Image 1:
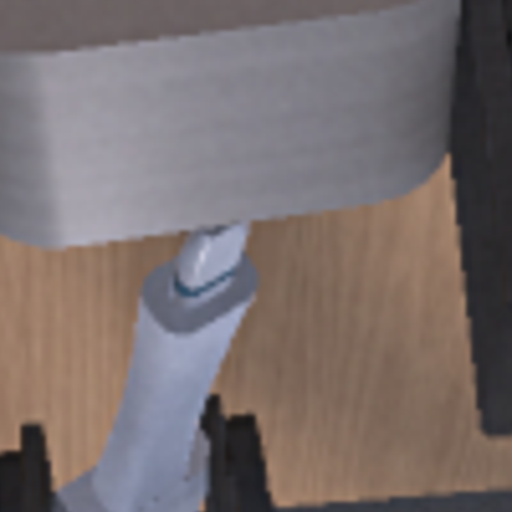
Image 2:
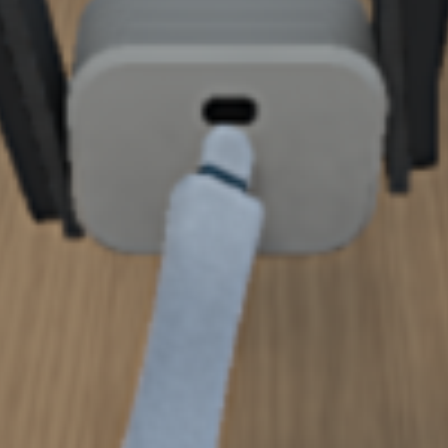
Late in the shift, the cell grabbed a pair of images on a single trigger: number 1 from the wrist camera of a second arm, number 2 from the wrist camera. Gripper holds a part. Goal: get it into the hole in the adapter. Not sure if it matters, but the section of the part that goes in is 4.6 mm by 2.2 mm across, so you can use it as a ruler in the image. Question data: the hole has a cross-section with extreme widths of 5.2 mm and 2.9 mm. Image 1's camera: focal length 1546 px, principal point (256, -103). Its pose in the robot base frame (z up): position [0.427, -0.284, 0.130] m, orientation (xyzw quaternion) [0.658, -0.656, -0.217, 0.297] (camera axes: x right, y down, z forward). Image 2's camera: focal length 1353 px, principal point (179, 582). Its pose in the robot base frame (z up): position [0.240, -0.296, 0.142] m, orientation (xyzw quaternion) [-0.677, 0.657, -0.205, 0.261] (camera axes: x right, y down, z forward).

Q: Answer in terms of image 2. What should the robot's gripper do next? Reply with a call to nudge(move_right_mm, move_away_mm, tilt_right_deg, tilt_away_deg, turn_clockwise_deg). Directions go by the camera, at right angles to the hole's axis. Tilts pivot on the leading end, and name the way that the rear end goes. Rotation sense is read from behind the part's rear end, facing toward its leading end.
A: nudge(-0.1, 0.2, 10, -14, -28)
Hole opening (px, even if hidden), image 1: (216, 166)
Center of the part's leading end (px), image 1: (220, 221)
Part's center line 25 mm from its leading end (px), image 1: (170, 379)
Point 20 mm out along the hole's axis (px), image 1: (227, 369)
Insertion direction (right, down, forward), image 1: [-0.02, -0.80, -0.60]
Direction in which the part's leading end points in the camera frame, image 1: [0.17, -0.63, -0.75]
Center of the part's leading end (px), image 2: (231, 133)
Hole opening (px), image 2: (229, 111)
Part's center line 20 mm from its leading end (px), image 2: (198, 303)
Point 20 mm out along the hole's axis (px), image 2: (235, 225)
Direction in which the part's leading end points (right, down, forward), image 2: [0.15, -0.86, 0.49]
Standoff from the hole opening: 0.48 cm
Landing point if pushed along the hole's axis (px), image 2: (230, 109)
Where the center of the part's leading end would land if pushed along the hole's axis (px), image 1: (218, 169)
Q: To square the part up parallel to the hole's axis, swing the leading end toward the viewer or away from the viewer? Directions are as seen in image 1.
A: Away
